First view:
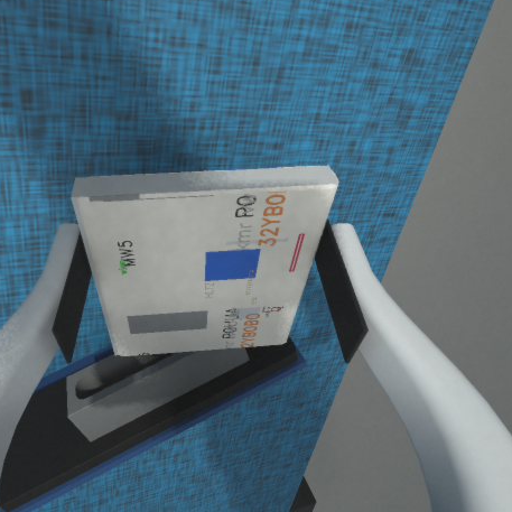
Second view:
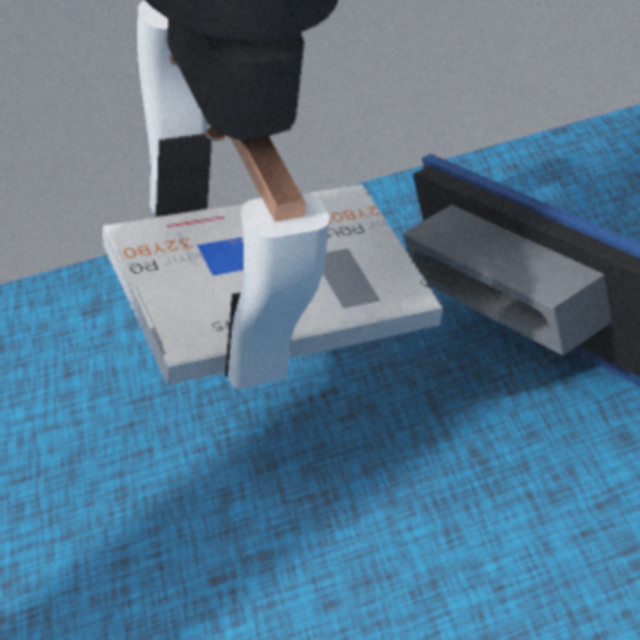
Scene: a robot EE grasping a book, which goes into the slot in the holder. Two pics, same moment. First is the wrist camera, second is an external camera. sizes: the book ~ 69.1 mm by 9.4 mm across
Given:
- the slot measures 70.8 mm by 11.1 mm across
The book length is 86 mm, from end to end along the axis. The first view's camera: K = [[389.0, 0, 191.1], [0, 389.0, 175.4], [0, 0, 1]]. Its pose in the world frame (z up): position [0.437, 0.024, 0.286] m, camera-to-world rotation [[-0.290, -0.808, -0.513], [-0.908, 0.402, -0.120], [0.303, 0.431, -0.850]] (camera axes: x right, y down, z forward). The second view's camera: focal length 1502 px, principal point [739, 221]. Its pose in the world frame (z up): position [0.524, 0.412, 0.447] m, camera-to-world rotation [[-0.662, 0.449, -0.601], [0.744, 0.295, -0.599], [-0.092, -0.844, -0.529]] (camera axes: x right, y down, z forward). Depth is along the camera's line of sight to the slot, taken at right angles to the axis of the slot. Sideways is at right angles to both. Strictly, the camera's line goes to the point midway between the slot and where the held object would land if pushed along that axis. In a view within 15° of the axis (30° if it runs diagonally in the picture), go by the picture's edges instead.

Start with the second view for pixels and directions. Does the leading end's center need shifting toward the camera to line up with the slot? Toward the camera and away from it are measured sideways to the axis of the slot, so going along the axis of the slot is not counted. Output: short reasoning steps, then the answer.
The second view: leading end at [398, 251], slot at [479, 292]
The first view: leading end at [202, 339], slot at [150, 354]
Let g be the gap along the axis, d the offset away from the second view's camera, and s the offset downward in the second view
s ≈ -25.6 mm
In the second view it looks 15.1 mm out along the axis: 0.89 g + 0.46 d + 0.01 s = 15.1
In the first view it looks 19.8 mm across the axis (right is positive): 0.92 d - 0.39 s = 19.8
Solving: g = 11.7 mm, d = 10.7 mm
Answer: yes
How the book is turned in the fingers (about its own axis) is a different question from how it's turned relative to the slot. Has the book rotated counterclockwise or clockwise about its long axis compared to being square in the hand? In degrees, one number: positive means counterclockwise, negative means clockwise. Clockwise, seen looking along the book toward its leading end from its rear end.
4
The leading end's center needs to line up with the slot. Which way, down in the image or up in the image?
down
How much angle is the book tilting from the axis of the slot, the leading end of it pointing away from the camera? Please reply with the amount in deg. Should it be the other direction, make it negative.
-3
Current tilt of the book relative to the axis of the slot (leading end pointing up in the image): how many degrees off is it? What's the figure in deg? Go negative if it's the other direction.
-18
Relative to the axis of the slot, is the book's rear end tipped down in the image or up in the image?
up
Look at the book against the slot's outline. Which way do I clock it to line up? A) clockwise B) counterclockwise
B
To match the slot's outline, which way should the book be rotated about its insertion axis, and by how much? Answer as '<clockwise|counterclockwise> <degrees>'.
counterclockwise 15
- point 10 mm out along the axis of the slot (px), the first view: [142, 340]
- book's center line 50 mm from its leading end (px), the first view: [204, 264]
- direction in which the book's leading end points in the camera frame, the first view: [0.00, 0.76, 0.65]
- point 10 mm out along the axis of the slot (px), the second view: [456, 306]
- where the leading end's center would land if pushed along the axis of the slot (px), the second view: [426, 235]
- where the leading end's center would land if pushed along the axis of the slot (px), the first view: [209, 356]
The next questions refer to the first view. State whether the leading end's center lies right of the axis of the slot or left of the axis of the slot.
right
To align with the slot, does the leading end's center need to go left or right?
left
